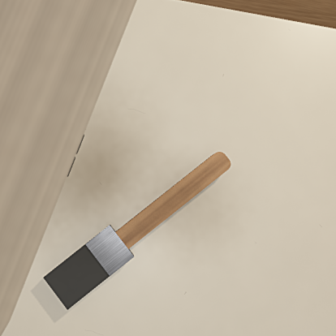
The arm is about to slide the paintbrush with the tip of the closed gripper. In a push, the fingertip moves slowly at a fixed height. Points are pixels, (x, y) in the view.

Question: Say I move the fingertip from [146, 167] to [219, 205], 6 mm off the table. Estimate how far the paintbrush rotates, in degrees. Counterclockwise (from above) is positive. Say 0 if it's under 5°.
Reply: -23
